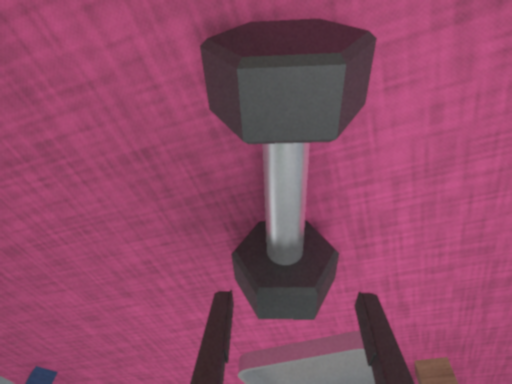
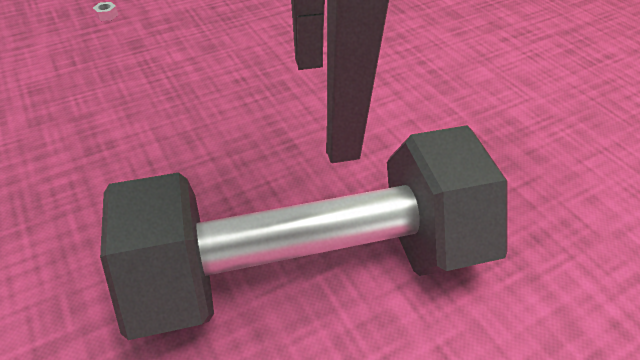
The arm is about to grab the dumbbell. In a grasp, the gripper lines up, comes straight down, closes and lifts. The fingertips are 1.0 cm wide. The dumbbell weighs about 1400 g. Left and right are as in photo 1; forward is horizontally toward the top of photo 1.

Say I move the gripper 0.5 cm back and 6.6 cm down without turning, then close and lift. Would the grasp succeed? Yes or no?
No

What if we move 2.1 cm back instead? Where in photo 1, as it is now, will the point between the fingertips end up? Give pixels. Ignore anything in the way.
(290, 325)

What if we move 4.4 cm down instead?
(288, 219)

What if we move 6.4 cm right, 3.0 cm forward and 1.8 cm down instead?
(469, 214)

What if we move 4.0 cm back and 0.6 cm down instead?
(287, 333)

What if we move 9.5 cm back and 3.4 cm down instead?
(280, 333)

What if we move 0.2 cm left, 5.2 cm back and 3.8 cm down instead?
(279, 290)

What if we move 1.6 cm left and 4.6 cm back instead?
(253, 351)

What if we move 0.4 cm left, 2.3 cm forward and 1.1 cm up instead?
(287, 287)
